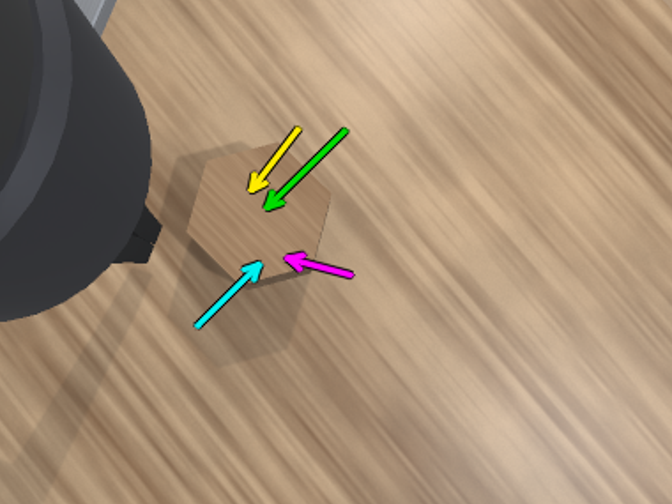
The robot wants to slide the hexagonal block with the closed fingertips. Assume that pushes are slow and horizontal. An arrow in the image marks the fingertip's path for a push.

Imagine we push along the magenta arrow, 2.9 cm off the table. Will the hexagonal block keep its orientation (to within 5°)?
No
